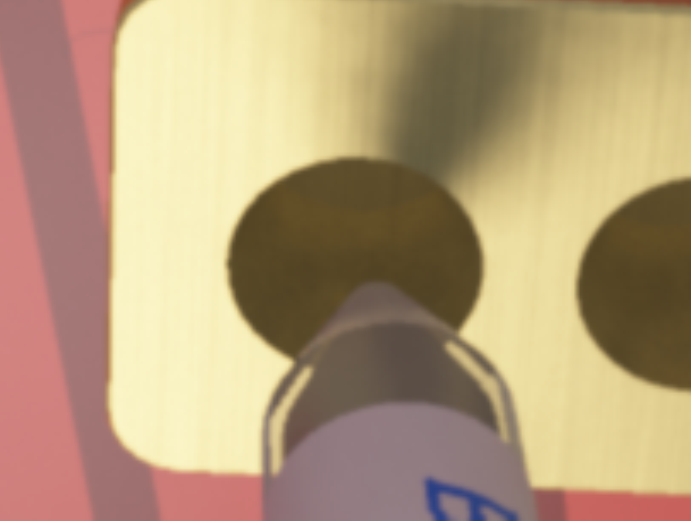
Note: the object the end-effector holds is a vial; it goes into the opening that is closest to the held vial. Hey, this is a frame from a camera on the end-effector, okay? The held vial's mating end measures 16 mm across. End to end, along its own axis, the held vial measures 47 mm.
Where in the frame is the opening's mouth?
[355, 268]
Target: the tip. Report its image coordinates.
[376, 308]
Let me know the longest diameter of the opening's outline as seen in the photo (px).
259 px
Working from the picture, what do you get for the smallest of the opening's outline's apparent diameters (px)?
217 px
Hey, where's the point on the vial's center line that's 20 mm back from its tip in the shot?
[395, 489]
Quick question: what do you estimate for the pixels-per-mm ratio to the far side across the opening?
12.2
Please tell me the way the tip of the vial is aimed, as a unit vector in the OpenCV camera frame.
[-0.08, -0.32, 0.95]
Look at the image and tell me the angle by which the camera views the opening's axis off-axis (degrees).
35°
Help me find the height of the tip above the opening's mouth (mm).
5.1 mm
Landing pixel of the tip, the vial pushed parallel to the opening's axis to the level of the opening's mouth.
[377, 264]
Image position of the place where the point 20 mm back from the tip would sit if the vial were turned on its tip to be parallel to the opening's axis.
[370, 507]
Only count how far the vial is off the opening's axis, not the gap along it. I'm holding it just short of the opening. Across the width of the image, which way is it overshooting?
To the right.
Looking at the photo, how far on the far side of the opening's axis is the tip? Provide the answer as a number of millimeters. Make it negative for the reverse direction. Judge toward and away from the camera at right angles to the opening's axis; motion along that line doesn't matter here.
-0.4
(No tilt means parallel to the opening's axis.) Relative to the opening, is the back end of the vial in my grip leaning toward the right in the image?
Yes
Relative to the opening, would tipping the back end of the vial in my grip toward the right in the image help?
No
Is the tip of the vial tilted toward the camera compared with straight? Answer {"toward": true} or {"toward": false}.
{"toward": false}
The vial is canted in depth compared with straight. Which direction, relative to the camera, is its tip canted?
Away from the camera
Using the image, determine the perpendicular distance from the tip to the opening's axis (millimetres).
1.6 mm
